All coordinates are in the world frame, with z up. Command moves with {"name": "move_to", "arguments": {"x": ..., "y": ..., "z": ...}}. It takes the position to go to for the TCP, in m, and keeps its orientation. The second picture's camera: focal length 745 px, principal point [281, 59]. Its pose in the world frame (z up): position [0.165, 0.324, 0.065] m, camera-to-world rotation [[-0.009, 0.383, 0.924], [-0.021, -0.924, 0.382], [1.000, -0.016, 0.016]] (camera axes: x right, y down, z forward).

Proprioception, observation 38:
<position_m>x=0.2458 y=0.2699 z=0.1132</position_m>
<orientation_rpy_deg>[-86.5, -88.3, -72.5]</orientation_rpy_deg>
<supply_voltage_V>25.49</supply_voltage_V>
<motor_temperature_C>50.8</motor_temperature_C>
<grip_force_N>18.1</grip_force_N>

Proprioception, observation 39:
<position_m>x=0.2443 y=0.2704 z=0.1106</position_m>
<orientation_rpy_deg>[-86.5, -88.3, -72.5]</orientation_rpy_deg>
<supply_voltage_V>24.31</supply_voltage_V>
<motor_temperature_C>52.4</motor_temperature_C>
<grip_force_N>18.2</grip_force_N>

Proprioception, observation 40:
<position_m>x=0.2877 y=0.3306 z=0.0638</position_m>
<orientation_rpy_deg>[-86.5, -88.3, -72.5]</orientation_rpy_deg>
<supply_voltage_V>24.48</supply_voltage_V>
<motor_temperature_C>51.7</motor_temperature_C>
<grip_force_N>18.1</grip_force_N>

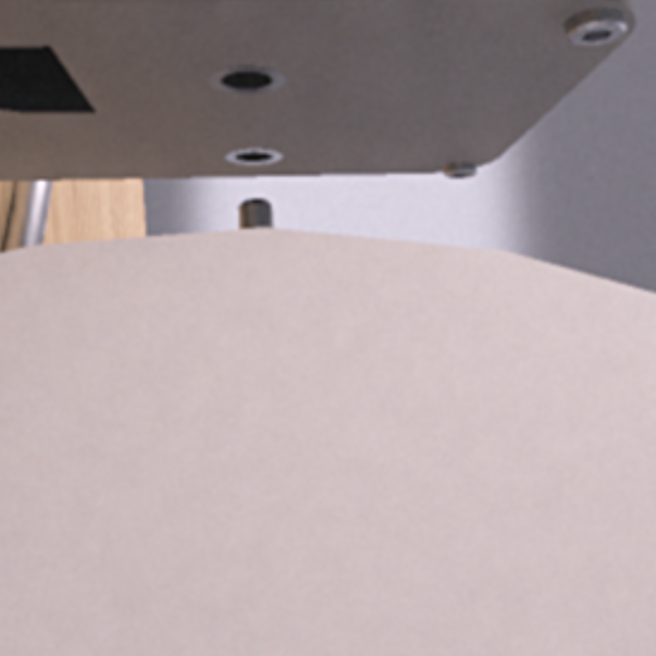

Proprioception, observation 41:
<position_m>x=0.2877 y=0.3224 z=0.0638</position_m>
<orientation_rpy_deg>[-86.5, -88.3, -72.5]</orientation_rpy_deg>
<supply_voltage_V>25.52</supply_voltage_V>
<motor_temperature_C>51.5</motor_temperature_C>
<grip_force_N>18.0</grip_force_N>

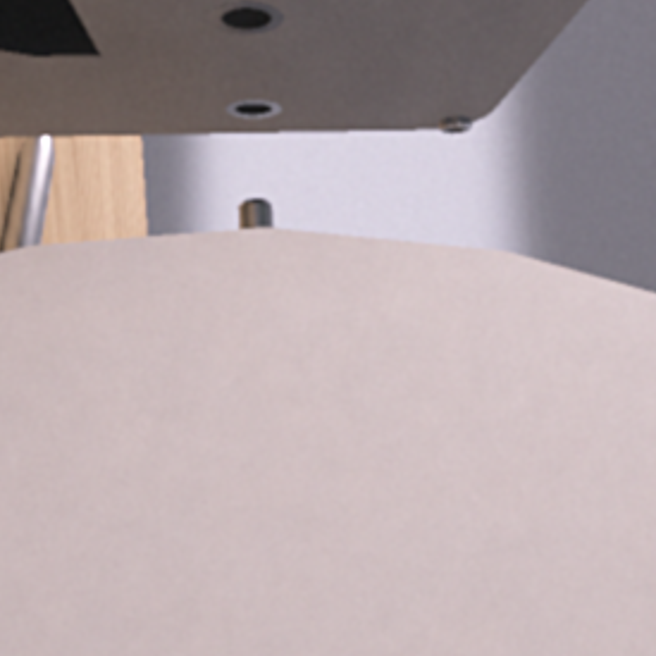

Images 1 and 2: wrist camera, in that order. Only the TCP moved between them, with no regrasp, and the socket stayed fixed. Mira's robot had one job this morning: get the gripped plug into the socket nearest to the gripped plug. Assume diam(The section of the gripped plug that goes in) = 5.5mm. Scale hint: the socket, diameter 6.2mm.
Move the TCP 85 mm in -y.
{"name": "move_to", "arguments": {"x": 0.2877, "y": 0.2374, "z": 0.0638}}

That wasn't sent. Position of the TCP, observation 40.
x=0.2877 y=0.3306 z=0.0638
